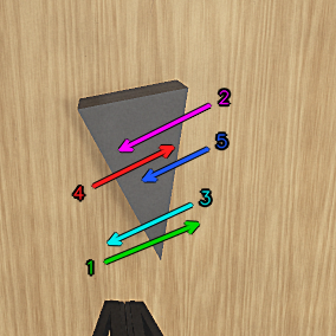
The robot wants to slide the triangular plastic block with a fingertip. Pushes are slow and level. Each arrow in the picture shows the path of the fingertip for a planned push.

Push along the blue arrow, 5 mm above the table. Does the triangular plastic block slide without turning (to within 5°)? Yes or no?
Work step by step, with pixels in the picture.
The push goes from (207, 149) to (144, 179).
In the picture, it goes mostly left.
The center of mass is at (139, 148). Projected to the push's height, it's at (137, 142).
The push's line passes below the center of mass.
Pushing left, below the center of mass, turns it clockwise.
Answer: No
